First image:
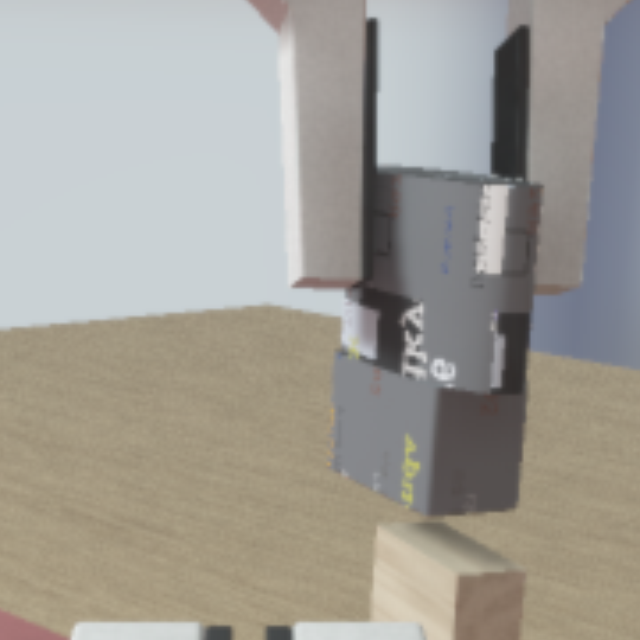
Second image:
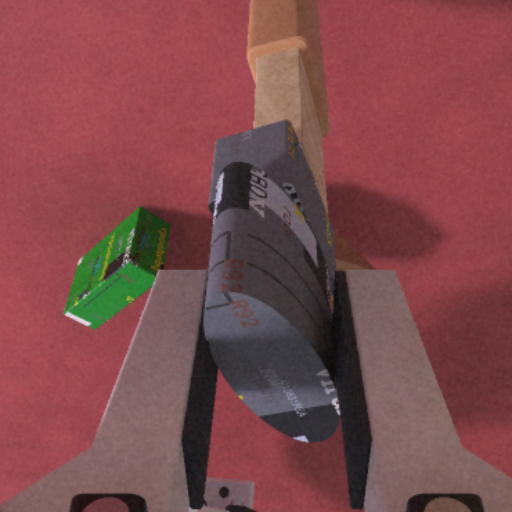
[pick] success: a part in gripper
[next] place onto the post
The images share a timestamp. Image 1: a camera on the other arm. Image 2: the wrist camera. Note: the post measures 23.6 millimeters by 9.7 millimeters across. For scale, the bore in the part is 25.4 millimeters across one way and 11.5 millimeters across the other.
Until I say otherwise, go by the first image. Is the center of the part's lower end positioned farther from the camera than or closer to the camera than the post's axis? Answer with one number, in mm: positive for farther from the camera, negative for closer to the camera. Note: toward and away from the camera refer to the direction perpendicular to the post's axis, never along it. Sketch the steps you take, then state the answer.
The first image: leading end at (418, 488), post at (448, 546)
The second image: leading end at (277, 187), post at (293, 193)
Let g be the gap along the axis, d the offset away from the first image's camera, and s the offset to the right in the first image
s ≈ -4.5 mm
In the first image it looks 7.4 mm out along the axis: 0.96 g + 0.27 d = 7.4
In the second image it looks -1.2 mm out along the axis: 0.66 g - 0.72 d + 0.2 s = -1.2
Solving: g = 6.0 mm, d = 5.9 mm
Final answer: 5.9

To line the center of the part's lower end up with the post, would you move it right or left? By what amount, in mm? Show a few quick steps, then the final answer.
Leading end at (418, 488), post at (448, 546)
Gap along the axis ≈ 6.0 mm
Pushed straight on, it lands at (415, 531)
Its miss has a component of 34.2 px left
Scale that way ≈ 7.63 px/mm
Offset = 34.2 / 7.63 = 4.5 mm
Final answer: right, 4.5 mm

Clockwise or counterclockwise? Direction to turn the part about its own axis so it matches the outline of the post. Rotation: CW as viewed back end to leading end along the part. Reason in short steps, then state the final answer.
Across its leading end, its midline runs from (373, 491) to (462, 484)
Matched to the post, that would run from (371, 490) to (464, 485)
So it's rolled about 4° counterclockwise
Final answer: clockwise

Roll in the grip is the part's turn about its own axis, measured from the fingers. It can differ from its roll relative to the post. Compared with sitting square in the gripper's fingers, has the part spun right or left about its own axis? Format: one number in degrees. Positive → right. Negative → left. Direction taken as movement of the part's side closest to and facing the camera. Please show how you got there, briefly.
Across its leading end, its midline runs from (373, 491) to (462, 484)
Square in the fingers, that would run from (367, 487) to (469, 489)
So it's rolled about 19° right
Final answer: 19

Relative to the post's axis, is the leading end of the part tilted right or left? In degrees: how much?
0°
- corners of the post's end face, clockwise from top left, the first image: (376, 524), (440, 520), (527, 569), (457, 575)
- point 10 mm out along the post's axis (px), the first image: (454, 471)
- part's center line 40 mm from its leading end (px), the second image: (278, 375)
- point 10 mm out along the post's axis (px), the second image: (294, 228)
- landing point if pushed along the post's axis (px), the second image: (277, 166)
